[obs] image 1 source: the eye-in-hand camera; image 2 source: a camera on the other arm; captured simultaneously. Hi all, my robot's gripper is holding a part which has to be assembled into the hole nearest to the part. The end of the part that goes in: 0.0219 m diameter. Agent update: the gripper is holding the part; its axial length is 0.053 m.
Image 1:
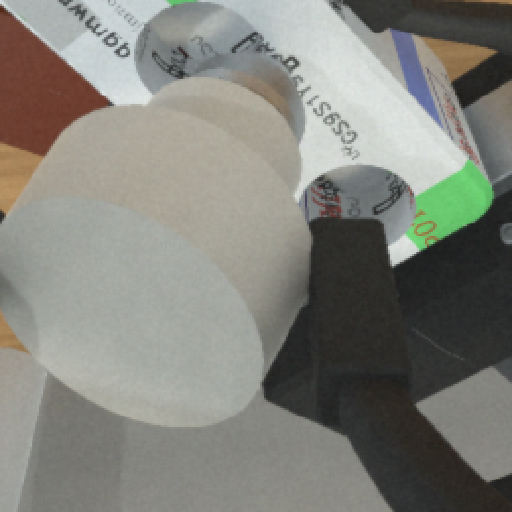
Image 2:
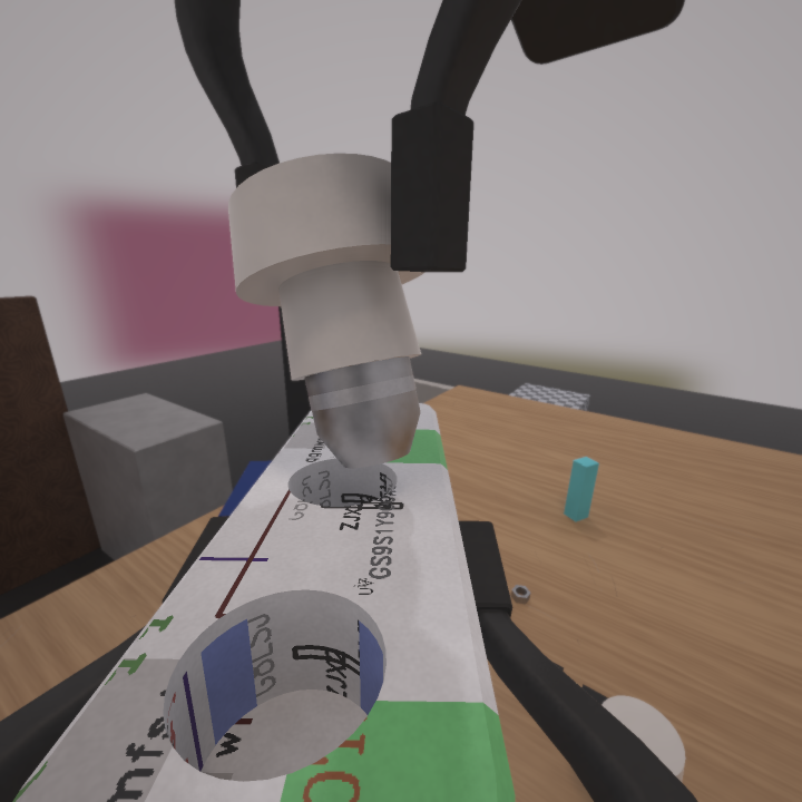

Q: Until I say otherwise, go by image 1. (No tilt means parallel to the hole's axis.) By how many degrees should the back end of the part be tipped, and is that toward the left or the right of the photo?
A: 18°, toward the right.
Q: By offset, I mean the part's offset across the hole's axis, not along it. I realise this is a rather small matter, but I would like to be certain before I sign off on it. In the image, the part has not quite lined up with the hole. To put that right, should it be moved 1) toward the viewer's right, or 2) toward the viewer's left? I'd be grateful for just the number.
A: 2
